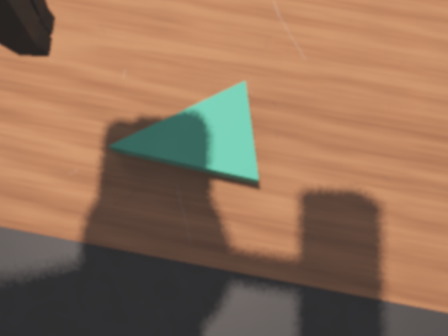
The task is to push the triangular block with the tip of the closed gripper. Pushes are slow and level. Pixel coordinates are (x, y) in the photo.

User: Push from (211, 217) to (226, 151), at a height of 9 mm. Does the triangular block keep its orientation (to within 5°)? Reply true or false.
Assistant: false
